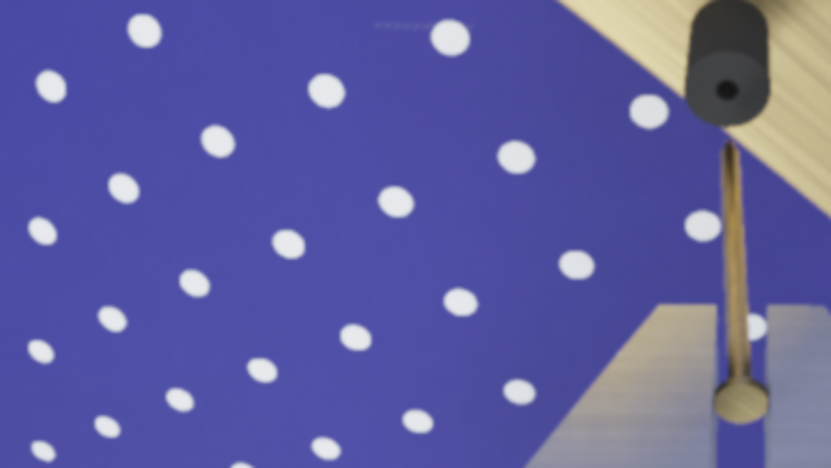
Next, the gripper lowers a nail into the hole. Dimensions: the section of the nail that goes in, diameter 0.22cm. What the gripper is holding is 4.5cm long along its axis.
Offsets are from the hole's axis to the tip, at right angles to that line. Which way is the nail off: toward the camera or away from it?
Away from the camera, 5.3 mm.

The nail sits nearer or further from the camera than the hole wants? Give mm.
Further, 5.3 mm.

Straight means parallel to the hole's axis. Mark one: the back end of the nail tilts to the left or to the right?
right
